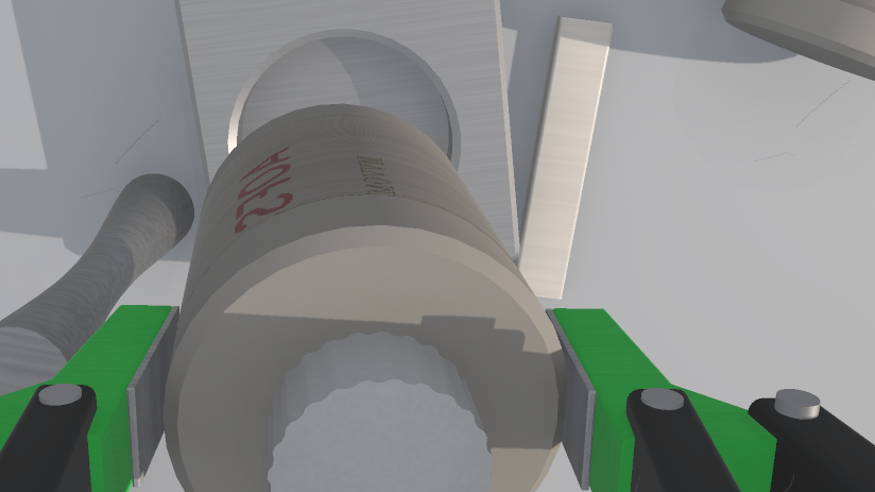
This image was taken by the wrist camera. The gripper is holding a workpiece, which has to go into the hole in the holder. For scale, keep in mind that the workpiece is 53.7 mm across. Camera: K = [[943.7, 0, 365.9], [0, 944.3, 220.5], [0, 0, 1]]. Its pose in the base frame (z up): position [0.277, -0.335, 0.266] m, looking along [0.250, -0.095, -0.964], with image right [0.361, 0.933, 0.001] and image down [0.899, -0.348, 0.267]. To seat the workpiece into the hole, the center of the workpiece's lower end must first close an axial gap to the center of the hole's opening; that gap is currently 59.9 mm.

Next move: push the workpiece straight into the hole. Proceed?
Not yet. Tilt the workpiece's rear end 5° to the left and 4° toward the top of the picture, pivoting on its leading end. Shift the workpiece 5.7 mm toward the top of the picture. Then push it straight in.

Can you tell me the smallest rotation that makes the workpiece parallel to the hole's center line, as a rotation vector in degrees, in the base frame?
[3, -6, 0]

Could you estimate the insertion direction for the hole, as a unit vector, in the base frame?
[0.00, 0.00, -1.00]

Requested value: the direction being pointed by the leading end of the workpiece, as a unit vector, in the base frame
[-0.11, -0.06, -0.99]

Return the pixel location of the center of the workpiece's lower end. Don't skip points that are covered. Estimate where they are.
(336, 233)

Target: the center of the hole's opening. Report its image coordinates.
(344, 147)

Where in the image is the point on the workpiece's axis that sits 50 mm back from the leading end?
(357, 351)

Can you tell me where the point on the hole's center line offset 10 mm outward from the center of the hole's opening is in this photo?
(343, 155)

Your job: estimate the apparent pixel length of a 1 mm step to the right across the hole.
3.9

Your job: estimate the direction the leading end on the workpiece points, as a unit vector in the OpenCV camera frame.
[-0.10, -0.34, 0.94]

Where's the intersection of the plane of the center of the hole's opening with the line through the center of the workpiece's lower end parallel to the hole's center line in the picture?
(342, 169)
